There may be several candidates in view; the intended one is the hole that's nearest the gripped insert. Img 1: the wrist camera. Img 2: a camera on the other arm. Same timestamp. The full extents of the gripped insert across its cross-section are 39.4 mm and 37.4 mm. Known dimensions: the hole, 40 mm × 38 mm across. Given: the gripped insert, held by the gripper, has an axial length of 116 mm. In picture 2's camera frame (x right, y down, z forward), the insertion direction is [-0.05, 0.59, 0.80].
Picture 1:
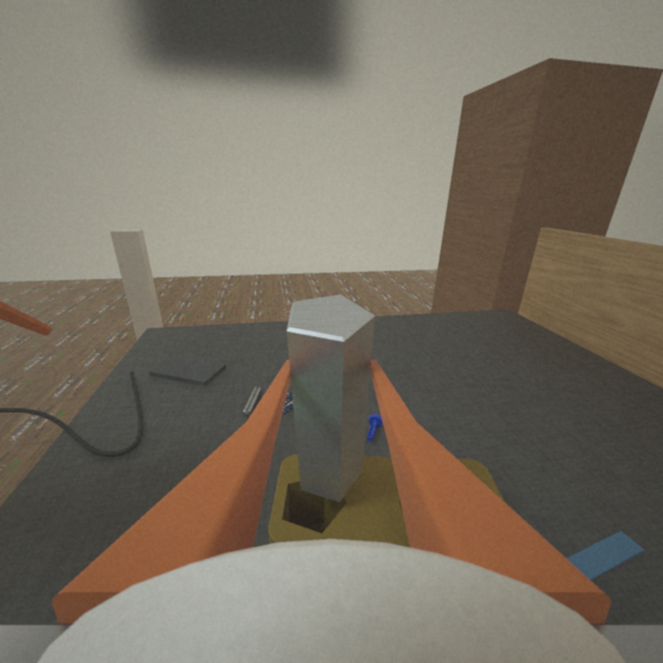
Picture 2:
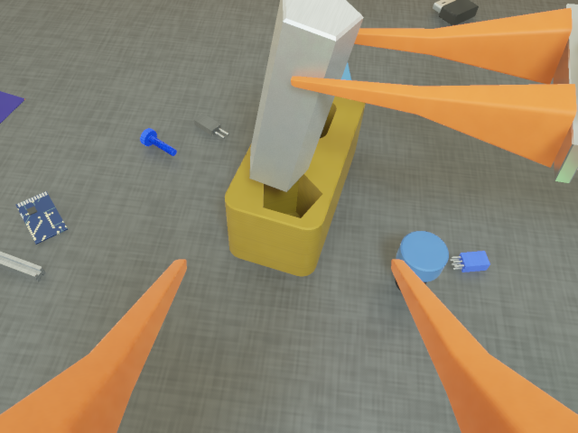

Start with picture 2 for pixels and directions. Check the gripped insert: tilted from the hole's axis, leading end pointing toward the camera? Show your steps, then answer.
If it were straight, the gripped insert would be seen about 42° from end-on
It's seen about 39° from end-on
Its top leans 42 - 39 = 3° toward the camera, so its leading end points away from the camera
Answer: No

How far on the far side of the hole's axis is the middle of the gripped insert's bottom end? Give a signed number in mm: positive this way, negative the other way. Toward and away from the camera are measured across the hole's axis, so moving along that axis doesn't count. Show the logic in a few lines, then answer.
Picture 2: leading end at (276, 166), hole at (290, 192)
Picture 1: leading end at (328, 472), hole at (312, 501)
Let g be the gap along the axis, d the offset away from picture 2's camera, and s the offset to the right in picture 2
s ≈ -9.9 mm
In picture 2 it looks 15.8 mm out along the axis: 0.63 g + 0.78 d + 0.02 s = 15.8
In picture 1 it looks 10.3 mm across the axis (right is positive): 0.98 d + 0.2 s = 10.3
Solving: g = 9.9 mm, d = 12.5 mm
Answer: 12.5

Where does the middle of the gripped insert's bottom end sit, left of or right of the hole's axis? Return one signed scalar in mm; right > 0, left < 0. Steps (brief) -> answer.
Leading end at (276, 166), hole at (290, 192)
Gap along the axis ≈ 10.0 mm
Pushed straight in, it lands at (275, 177)
Its miss has a component of 15.4 px left
Scale that way ≈ 1.55 px/mm
Offset = 15.4 / 1.55 = 9.9 mm
Answer: -9.9

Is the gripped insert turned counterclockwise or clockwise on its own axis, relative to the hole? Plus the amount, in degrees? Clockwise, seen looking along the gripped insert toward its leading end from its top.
Counterclockwise, 1°

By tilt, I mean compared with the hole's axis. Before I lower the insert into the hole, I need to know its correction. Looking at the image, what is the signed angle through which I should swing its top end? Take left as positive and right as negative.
9°
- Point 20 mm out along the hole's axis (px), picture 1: (312, 477)
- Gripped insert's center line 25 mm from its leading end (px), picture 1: (328, 447)
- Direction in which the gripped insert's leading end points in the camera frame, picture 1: [0.00, 0.84, 0.55]
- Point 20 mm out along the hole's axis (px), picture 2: (291, 172)
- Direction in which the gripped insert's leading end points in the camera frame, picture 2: [-0.19, 0.53, 0.83]
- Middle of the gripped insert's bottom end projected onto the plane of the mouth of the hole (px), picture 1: (328, 484)
